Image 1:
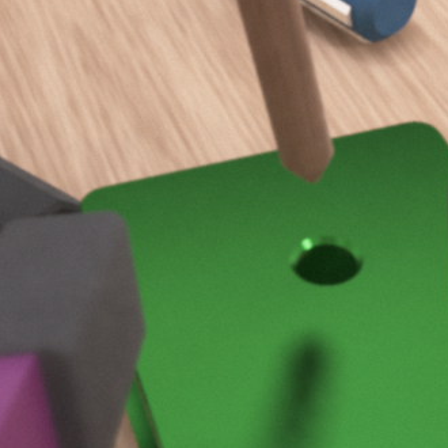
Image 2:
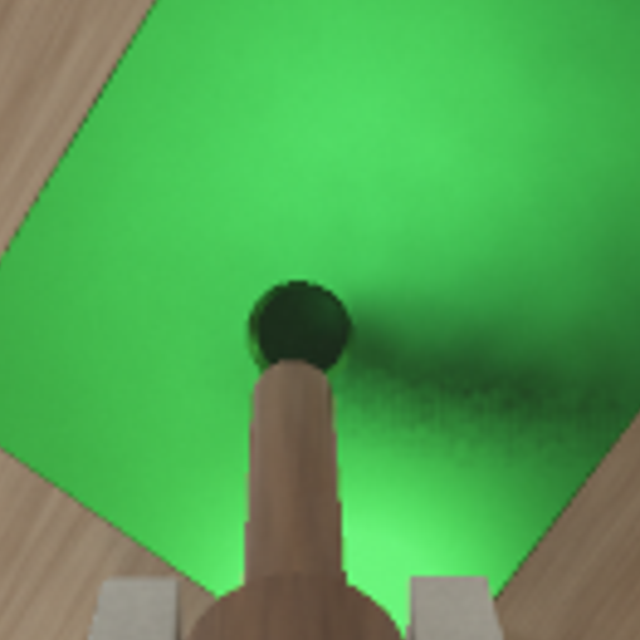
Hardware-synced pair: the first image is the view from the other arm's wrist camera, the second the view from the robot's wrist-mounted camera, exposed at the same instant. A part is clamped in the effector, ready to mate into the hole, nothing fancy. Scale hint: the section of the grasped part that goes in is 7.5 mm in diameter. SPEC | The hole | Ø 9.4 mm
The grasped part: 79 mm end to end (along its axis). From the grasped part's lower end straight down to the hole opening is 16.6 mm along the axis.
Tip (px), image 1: [312, 177]
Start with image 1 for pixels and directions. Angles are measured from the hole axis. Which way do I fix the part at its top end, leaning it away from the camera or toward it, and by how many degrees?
Away from the camera, 4°
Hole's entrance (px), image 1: [326, 260]
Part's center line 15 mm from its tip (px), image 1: [291, 94]
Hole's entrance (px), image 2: [299, 335]
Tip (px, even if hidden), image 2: [292, 384]
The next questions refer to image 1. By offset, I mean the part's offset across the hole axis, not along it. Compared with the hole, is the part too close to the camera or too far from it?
Too close
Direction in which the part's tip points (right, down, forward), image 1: [0.13, 0.63, 0.76]
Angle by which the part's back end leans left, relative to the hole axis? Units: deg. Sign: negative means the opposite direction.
10
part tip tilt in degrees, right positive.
10
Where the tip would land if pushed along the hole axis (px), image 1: [313, 263]
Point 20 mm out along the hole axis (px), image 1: [326, 155]
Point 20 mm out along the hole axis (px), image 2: [267, 380]
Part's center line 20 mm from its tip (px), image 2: [293, 463]
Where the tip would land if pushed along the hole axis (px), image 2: [317, 347]
